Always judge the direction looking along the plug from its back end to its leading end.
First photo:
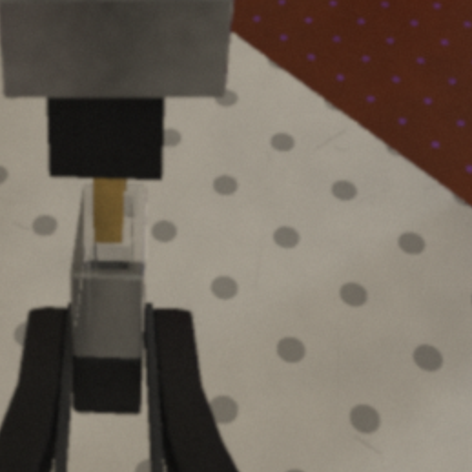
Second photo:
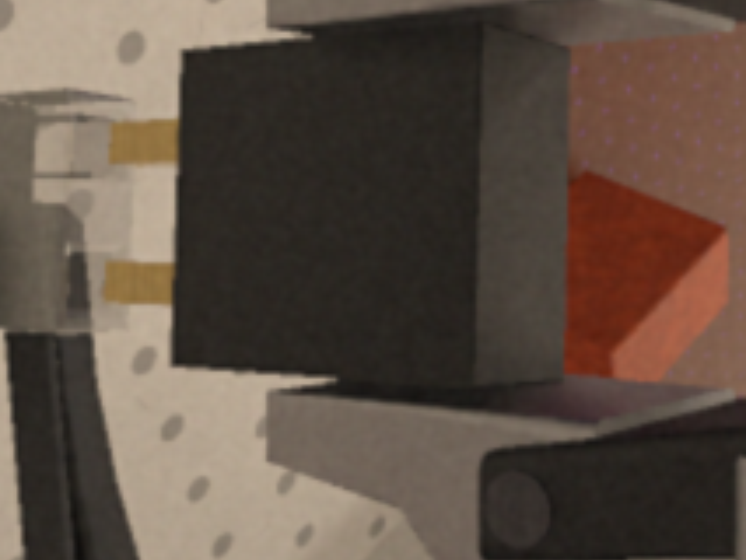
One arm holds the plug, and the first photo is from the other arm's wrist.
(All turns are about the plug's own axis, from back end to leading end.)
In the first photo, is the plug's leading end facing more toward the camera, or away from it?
away
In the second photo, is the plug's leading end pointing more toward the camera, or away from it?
away
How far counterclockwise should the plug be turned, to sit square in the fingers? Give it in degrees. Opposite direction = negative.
3
